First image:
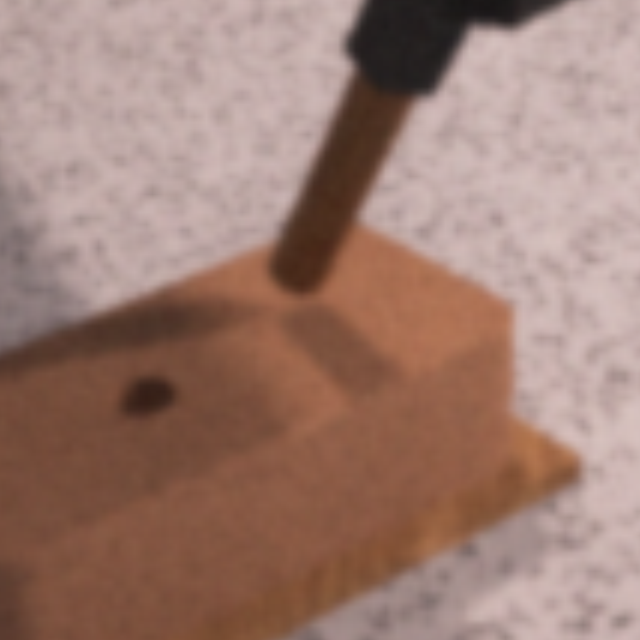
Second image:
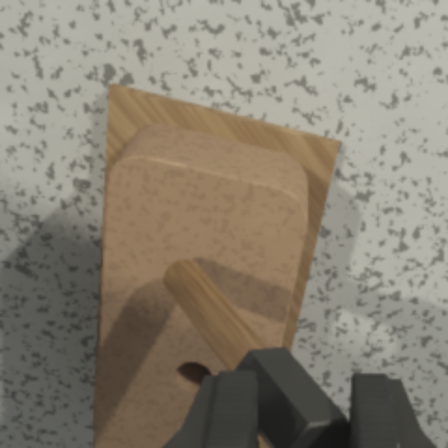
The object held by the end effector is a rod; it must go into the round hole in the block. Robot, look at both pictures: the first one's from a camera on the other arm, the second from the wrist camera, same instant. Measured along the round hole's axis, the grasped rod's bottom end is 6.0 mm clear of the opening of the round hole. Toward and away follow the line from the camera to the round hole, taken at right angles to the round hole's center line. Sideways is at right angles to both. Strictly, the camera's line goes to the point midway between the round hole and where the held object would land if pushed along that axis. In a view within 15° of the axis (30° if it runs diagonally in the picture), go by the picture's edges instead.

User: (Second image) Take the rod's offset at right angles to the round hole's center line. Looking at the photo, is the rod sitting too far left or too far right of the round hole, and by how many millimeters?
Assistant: Too far left, 8.9 mm
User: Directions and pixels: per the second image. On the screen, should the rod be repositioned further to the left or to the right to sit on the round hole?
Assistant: It should be repositioned further to the right.
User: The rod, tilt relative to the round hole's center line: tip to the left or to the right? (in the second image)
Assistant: Left
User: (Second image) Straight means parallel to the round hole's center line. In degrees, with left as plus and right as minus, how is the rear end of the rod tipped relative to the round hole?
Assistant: -27°
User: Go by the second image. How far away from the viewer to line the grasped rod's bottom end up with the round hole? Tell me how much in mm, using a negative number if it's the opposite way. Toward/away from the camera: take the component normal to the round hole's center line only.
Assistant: +32.3
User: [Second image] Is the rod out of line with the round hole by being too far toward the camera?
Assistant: Yes
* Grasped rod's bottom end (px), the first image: [297, 271]
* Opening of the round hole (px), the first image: [142, 396]
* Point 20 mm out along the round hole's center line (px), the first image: [129, 276]
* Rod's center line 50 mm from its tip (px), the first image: [409, 32]
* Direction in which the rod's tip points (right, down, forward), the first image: [-0.25, 0.53, 0.81]
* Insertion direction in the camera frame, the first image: [0.07, 0.81, 0.58]
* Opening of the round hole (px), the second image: [193, 377]
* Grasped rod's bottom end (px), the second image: [183, 277]
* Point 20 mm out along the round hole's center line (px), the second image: [183, 421]
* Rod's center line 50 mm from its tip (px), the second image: [272, 389]
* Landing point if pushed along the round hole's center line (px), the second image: [186, 267]
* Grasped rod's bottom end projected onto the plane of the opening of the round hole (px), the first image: [298, 304]
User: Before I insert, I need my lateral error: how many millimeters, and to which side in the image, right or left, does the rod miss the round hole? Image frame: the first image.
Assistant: 24.5 mm, right
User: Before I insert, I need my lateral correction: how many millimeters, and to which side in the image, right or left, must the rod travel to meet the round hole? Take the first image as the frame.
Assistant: 24.5 mm, left
